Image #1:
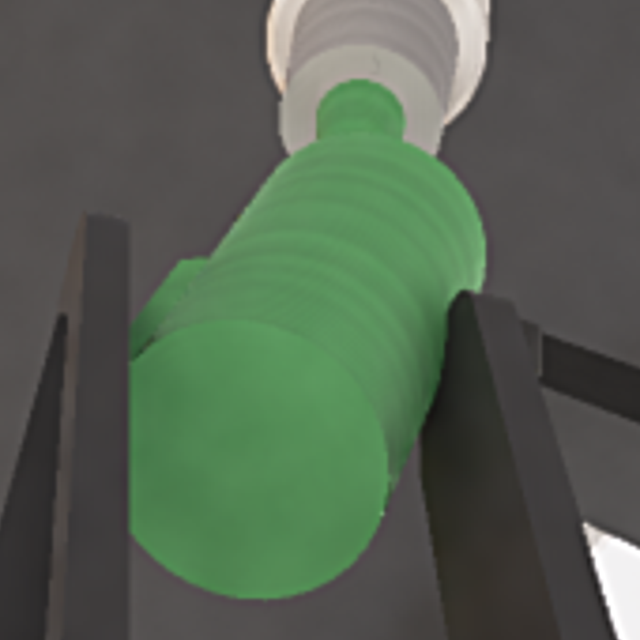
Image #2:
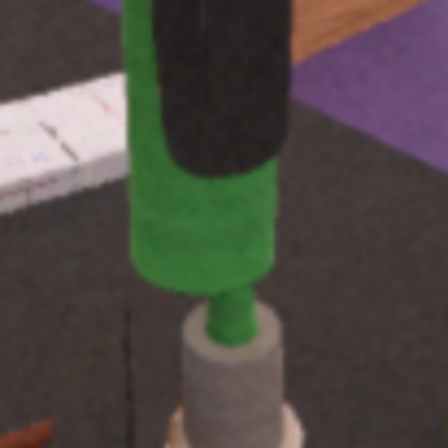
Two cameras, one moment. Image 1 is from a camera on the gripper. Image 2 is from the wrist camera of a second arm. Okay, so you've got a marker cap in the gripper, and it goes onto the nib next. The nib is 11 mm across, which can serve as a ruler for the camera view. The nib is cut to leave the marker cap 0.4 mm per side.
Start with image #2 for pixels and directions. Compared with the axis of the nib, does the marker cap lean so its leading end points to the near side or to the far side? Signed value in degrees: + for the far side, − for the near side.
-8
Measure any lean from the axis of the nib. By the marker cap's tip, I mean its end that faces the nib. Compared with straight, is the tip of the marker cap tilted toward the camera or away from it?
The tip is tilted 8° toward the camera.
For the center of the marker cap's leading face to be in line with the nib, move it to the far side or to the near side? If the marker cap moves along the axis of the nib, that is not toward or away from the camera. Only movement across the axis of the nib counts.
far side
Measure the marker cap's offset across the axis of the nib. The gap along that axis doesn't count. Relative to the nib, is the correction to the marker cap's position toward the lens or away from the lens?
Away from the lens
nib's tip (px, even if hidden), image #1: [349, 180]
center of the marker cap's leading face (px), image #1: [367, 245]
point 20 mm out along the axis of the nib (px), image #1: [322, 323]
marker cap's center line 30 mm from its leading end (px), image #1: [252, 444]
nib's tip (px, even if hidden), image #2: [230, 253]
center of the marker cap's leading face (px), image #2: [202, 257]
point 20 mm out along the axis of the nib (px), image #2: [226, 77]
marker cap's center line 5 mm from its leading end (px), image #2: [202, 212]
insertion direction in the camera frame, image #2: [0.08, 0.80, 0.60]
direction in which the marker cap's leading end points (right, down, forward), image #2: [0.05, 0.87, 0.49]
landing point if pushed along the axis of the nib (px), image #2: [203, 269]
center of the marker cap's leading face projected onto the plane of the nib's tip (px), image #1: [369, 236]
